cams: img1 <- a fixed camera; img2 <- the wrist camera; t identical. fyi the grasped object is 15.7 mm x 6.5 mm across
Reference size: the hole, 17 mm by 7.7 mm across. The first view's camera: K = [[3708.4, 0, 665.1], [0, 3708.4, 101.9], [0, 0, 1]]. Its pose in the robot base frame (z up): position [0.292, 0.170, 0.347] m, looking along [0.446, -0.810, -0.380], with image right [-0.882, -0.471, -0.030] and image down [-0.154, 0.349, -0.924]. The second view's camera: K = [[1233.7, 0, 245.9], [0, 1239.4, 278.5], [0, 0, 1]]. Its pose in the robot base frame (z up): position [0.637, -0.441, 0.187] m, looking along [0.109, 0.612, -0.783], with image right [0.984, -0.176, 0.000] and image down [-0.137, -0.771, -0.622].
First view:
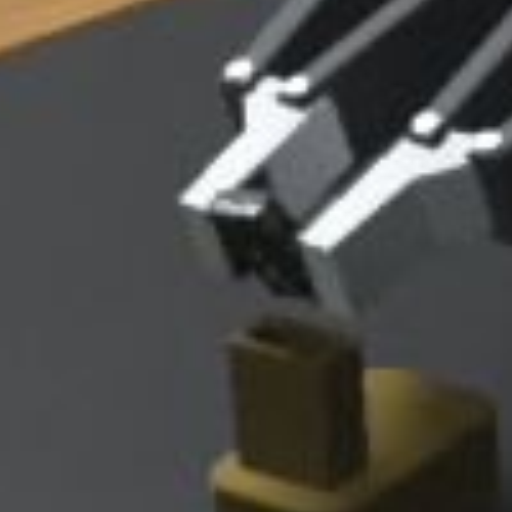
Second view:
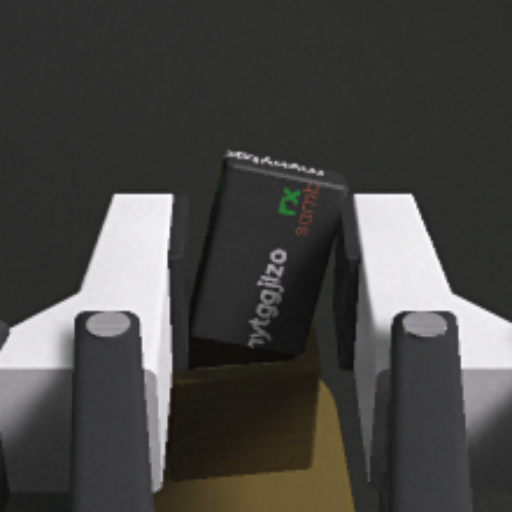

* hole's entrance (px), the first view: (294, 338)
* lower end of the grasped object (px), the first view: (308, 285)
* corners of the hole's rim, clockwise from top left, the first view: (245, 336), (270, 320), (343, 339), (317, 355)
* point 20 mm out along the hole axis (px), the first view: (286, 240)
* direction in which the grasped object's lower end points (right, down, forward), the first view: [0.51, 0.67, 0.54]
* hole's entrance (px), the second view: (237, 338)
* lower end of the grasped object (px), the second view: (243, 337)
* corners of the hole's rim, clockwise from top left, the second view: (174, 321), (293, 311), (300, 355), (178, 366)
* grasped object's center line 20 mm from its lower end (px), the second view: (279, 196)
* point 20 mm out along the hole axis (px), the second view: (236, 246)
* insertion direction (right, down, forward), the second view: [0.00, 0.62, 0.78]
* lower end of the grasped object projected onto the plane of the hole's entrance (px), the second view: (244, 372)
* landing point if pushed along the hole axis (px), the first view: (311, 325)

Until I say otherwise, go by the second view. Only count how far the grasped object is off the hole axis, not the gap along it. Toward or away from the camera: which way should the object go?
Away from the camera

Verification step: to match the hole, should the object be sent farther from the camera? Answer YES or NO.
YES

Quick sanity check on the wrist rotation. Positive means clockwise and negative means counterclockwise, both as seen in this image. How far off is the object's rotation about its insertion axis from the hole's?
6°

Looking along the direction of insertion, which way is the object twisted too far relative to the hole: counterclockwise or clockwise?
clockwise

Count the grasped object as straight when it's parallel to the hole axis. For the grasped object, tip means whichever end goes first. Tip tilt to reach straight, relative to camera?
30° away from the camera.

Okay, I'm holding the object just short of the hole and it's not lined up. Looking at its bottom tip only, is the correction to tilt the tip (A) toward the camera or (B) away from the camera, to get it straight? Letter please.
B

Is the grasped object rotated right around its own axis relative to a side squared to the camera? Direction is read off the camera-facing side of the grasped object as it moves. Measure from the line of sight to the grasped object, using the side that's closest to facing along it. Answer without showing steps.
yes

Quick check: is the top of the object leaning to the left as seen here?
No.

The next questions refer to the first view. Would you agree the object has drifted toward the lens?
No
